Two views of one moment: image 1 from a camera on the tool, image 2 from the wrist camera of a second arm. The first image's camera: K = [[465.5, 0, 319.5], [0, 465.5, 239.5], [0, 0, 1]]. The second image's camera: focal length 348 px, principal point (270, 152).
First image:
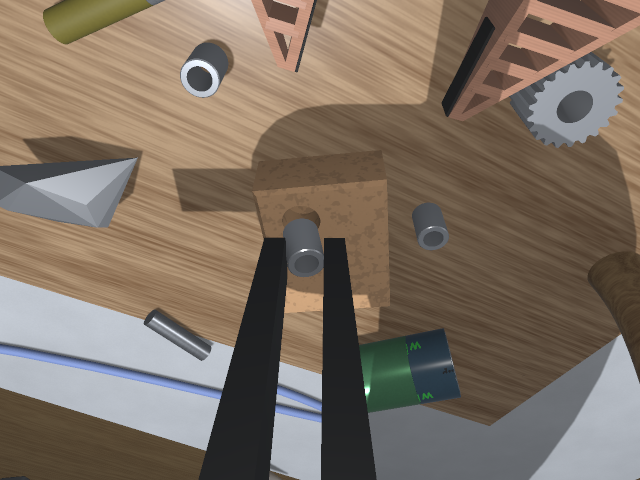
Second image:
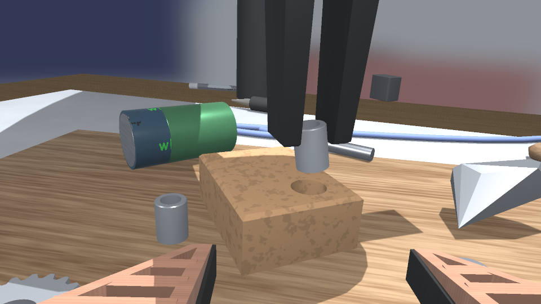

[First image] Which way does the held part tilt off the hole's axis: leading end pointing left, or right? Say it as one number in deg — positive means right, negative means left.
-10
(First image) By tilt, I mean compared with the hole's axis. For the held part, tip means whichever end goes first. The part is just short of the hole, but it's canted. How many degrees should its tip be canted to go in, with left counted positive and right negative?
-10°
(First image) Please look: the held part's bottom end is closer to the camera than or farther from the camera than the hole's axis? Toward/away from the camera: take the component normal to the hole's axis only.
Closer
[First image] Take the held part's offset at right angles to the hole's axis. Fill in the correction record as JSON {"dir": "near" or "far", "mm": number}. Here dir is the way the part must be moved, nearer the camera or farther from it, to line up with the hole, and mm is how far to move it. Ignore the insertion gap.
{"dir": "far", "mm": 2.3}
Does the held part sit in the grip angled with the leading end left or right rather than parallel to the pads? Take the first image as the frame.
Left
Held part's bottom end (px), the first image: (300, 232)
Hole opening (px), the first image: (301, 221)
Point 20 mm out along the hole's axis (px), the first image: (298, 258)
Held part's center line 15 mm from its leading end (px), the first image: (306, 262)
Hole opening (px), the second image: (308, 186)
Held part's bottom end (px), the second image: (312, 166)
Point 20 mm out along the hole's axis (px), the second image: (313, 136)
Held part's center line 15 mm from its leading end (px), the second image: (309, 126)
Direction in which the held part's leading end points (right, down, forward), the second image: [0.12, 0.92, 0.36]
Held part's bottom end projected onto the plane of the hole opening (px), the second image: (310, 189)
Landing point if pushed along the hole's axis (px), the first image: (301, 216)
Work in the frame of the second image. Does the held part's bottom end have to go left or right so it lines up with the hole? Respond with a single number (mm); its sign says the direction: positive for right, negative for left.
-0.8
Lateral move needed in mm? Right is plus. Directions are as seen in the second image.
-0.8 mm
